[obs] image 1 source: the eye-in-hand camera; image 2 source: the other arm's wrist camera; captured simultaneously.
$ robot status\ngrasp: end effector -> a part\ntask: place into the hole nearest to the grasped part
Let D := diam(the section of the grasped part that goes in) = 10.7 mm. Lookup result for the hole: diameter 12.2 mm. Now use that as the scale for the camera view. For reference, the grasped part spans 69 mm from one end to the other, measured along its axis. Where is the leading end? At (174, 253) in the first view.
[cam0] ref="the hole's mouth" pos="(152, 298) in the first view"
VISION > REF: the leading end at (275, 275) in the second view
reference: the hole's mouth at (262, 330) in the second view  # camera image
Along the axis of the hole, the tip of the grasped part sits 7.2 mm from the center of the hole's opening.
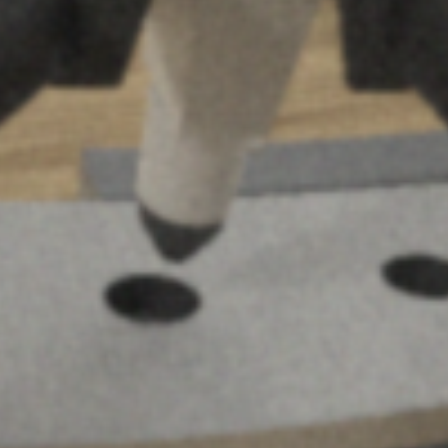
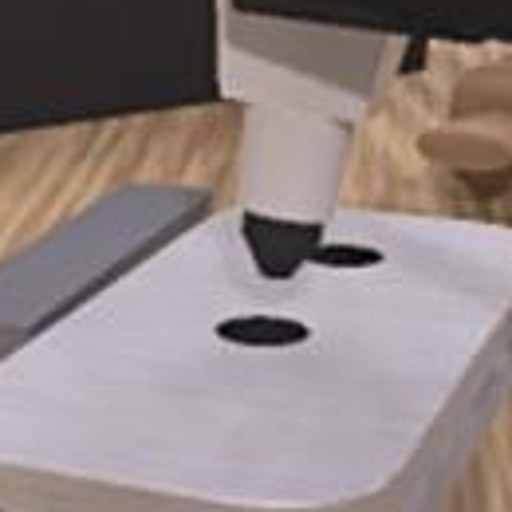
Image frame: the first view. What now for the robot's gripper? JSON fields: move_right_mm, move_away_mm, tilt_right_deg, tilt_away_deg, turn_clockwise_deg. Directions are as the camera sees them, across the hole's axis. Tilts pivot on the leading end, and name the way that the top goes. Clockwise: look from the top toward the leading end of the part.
{"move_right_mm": -2.4, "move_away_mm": 0.2, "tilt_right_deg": -4, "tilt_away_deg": 5, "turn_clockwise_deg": 0}
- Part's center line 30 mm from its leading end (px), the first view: (212, 44)
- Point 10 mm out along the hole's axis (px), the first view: (156, 232)
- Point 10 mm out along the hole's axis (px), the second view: (264, 258)
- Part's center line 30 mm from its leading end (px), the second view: (310, 49)
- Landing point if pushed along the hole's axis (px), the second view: (273, 326)
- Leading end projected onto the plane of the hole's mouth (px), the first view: (170, 300)
